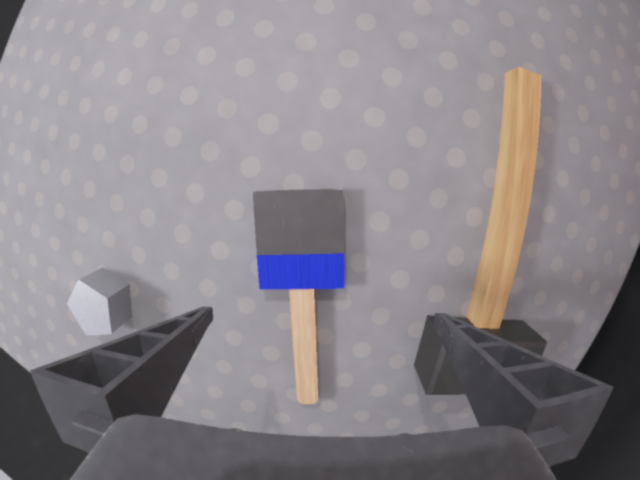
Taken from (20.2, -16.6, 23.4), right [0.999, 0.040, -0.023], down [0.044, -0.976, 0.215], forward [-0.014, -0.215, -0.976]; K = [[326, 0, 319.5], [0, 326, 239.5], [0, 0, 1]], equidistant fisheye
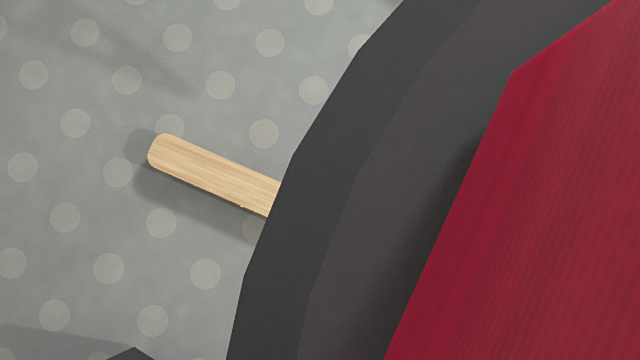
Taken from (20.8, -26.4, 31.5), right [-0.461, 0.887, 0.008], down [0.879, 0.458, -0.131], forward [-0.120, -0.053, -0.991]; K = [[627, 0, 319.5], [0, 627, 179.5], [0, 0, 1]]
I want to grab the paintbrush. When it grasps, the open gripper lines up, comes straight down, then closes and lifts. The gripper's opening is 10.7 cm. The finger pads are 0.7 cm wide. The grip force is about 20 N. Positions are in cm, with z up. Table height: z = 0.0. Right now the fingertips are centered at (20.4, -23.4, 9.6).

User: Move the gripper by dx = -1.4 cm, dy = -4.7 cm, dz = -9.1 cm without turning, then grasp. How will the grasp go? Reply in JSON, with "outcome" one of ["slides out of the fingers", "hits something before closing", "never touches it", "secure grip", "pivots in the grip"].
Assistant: {"outcome": "secure grip"}

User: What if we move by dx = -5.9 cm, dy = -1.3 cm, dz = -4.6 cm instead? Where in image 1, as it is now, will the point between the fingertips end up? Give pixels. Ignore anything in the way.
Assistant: (229, 299)

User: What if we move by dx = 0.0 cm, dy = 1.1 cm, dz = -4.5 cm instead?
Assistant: (325, 269)

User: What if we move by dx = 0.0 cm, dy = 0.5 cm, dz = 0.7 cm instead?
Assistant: (323, 316)

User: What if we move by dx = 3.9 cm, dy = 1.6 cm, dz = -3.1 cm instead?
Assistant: (396, 269)

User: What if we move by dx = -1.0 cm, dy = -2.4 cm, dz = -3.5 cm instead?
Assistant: (305, 327)

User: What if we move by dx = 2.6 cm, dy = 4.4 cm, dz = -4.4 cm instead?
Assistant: (373, 215)

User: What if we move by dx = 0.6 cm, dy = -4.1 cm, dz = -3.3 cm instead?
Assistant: (331, 354)

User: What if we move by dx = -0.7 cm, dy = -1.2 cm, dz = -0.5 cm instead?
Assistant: (309, 334)
